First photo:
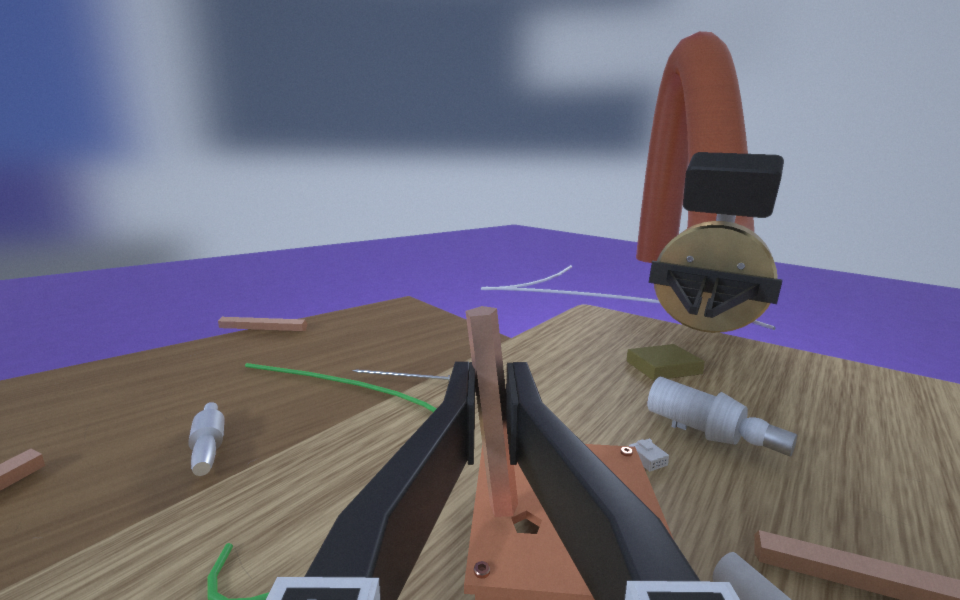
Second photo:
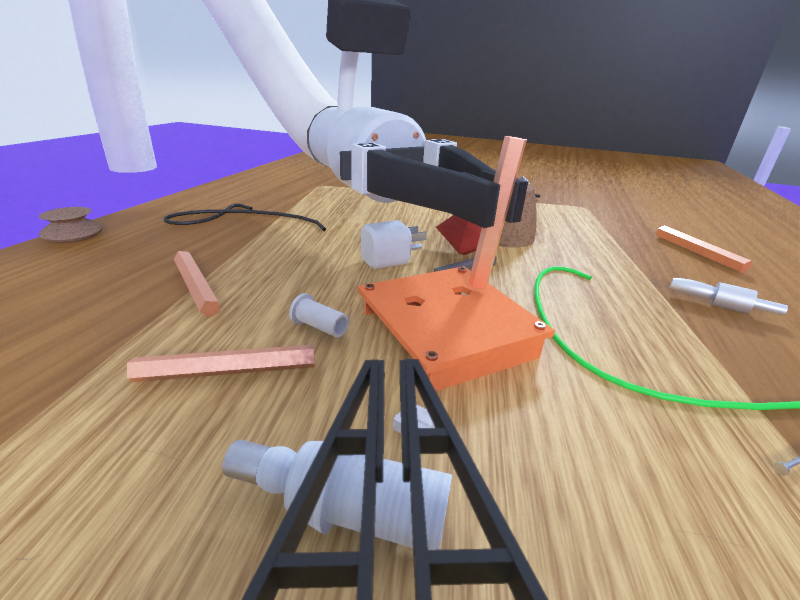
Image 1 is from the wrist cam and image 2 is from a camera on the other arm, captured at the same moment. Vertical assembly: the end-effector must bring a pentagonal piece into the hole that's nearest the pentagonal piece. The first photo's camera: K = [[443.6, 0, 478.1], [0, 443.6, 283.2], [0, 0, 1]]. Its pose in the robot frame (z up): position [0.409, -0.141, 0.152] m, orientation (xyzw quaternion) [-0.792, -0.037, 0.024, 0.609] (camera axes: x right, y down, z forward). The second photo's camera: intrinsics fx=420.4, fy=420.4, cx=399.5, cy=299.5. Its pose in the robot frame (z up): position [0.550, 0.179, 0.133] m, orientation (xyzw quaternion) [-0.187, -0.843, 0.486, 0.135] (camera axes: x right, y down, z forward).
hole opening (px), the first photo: (526, 522)
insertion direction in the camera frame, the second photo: [-0.05, 0.87, 0.49]
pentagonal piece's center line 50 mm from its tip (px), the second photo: (500, 200)
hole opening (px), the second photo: (461, 290)
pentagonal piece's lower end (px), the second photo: (478, 284)

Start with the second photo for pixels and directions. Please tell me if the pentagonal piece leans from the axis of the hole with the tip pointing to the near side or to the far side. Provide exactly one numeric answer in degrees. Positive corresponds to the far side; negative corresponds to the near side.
-4

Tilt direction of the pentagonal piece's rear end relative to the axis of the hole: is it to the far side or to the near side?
far side
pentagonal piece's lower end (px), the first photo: (504, 507)
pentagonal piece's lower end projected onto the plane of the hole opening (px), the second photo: (477, 290)

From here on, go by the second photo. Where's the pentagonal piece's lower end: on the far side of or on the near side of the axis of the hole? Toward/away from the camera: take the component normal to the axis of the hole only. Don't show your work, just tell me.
far side

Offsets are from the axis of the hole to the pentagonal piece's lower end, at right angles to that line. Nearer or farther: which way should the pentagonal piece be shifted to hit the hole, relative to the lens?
Nearer

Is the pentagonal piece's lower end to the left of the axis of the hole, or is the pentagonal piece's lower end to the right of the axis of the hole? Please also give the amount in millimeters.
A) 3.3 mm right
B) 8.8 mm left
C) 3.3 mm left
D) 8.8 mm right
D

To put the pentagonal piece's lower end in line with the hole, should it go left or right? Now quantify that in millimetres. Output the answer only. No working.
left, 8.8 mm
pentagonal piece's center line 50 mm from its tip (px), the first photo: (490, 392)
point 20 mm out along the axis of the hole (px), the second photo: (466, 259)
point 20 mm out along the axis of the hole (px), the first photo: (528, 478)

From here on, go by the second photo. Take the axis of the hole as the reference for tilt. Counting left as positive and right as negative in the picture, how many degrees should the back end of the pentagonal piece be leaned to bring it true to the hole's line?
5°

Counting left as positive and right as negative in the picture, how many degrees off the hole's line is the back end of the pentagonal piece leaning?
-5°
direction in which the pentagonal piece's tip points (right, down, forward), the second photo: [-0.15, 0.89, 0.44]
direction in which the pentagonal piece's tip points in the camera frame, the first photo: [0.11, 0.96, 0.24]

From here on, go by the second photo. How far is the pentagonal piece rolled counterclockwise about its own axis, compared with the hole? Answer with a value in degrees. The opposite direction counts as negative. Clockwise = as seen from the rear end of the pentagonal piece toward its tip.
2
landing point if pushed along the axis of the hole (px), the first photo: (503, 515)

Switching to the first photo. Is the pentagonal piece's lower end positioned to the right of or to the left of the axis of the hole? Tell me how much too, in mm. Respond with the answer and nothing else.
left, 9.0 mm

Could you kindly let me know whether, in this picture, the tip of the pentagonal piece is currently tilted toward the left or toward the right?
The tip is tilted toward the right.

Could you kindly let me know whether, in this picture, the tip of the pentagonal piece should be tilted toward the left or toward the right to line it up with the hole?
The tip should be tilted toward the left.
